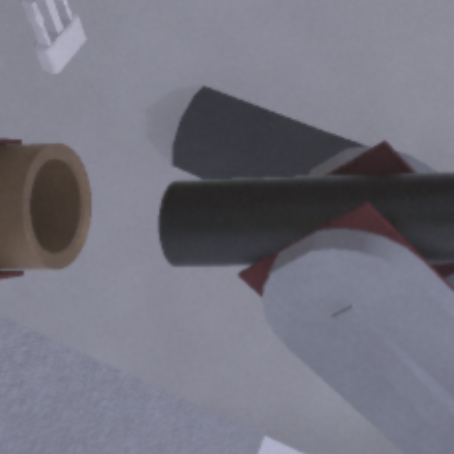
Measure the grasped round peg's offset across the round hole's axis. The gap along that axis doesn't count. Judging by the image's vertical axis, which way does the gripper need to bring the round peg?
Up
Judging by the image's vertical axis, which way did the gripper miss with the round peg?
Down
